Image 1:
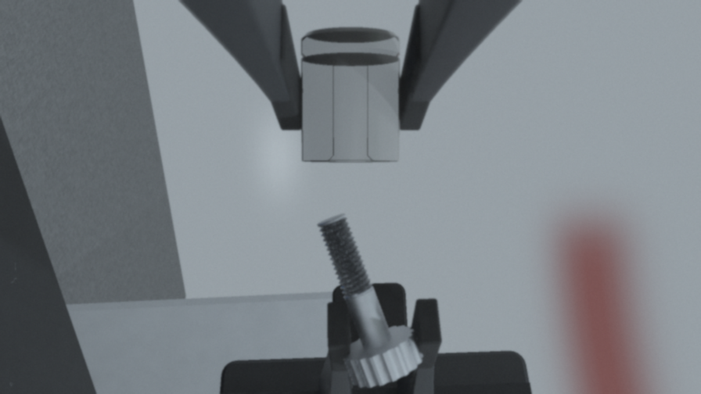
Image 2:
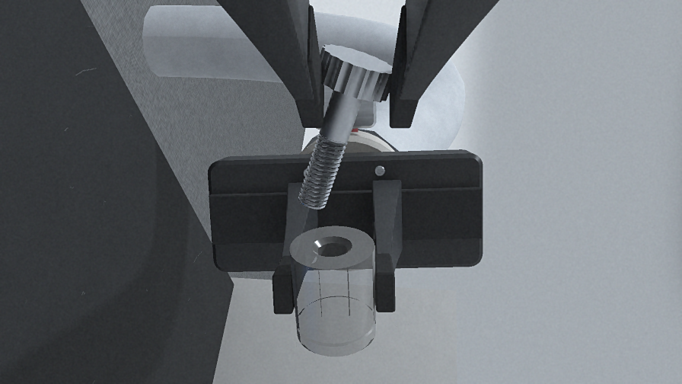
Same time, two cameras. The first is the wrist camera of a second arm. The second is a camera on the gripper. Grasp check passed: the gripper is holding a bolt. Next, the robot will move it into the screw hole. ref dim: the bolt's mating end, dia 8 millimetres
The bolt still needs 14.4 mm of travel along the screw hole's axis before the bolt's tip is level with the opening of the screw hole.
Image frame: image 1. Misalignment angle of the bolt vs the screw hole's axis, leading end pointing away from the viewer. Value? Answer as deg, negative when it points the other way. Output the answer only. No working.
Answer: 1
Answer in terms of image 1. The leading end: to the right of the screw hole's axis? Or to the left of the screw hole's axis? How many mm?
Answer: 4.9 mm left
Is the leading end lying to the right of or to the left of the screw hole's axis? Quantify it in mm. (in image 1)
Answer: 4.9 mm left
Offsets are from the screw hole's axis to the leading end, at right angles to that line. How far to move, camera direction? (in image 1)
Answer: 1.0 mm toward the camera.
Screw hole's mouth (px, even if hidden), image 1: [350, 161]
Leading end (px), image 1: [330, 218]
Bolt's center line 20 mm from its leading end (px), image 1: [358, 292]
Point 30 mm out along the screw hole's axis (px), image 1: [350, 280]
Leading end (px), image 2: [311, 202]
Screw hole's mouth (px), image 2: [332, 246]
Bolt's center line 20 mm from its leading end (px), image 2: [333, 136]
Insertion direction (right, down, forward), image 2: [0.04, 0.91, 0.42]
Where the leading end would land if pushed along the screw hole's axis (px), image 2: [314, 248]
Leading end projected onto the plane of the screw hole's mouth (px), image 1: [330, 161]
